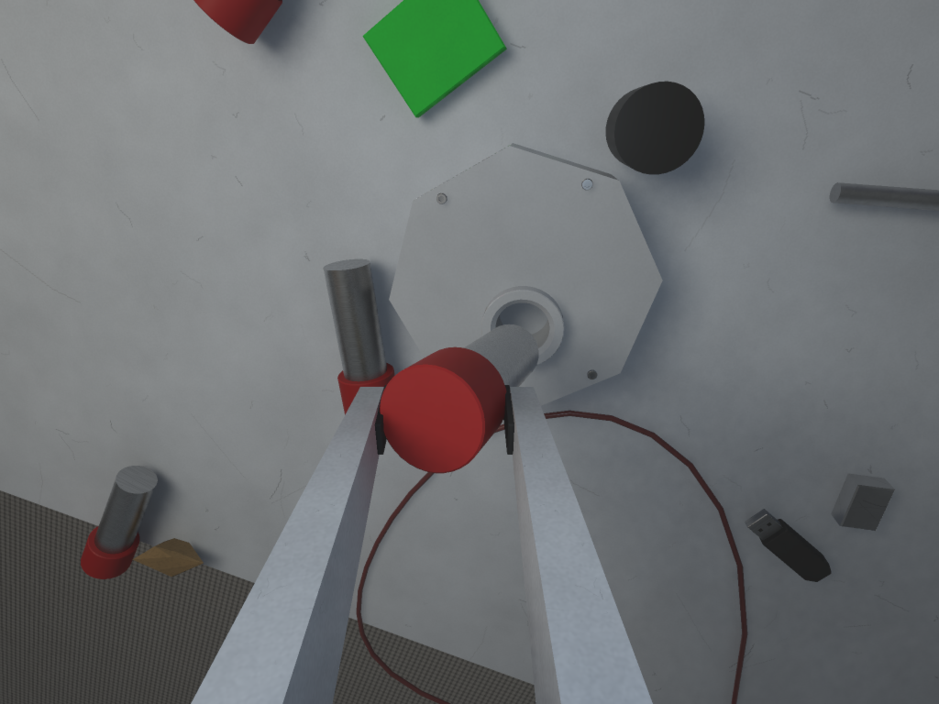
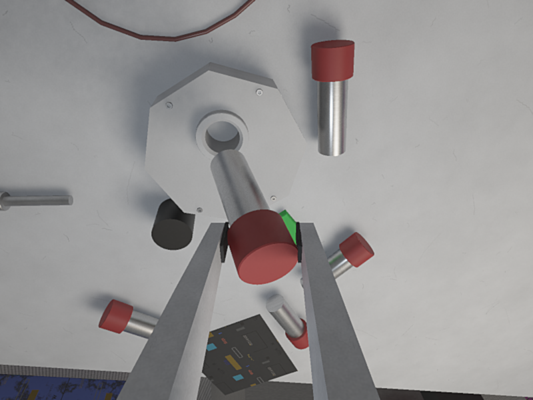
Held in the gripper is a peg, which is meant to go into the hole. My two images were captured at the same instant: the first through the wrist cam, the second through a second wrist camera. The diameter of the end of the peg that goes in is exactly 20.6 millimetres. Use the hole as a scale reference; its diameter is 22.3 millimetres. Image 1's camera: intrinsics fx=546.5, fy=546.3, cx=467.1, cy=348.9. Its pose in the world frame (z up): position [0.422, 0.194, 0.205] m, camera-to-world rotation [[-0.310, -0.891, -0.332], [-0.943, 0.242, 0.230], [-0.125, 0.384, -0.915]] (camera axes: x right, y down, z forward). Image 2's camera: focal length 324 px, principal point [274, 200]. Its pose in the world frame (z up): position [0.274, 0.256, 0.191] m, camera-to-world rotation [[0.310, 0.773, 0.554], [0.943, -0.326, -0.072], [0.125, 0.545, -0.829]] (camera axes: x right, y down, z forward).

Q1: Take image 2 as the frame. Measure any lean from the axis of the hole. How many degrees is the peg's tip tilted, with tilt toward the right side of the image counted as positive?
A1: -13°
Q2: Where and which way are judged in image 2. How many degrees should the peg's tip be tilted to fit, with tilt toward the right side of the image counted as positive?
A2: 13°
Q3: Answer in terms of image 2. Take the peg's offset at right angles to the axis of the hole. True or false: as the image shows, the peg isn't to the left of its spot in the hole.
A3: True
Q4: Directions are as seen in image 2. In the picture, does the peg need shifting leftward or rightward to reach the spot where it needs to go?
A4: It needs shifting leftward.
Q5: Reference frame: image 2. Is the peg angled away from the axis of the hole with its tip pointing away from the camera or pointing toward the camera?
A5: Toward
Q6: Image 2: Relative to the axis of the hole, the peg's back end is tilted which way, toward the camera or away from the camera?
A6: Away
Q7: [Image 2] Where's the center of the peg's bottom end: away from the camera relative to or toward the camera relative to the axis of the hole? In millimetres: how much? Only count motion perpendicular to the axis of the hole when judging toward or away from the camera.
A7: Away, 2.7 mm
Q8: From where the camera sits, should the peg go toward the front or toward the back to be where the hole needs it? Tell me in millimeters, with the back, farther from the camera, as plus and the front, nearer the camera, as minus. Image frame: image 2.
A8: -2.7 mm
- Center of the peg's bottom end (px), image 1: [510, 352]
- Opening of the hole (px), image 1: [522, 330]
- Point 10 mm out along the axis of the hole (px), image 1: [521, 339]
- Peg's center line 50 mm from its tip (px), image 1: [462, 393]
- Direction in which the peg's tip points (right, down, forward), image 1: [0.33, -0.21, 0.92]
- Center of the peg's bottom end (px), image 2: [228, 165]
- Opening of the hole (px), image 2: [222, 138]
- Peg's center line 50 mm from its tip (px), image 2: [253, 226]
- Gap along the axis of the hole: 31.2 mm
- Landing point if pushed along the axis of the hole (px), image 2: [228, 143]
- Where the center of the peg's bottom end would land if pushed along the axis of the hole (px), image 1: [514, 322]
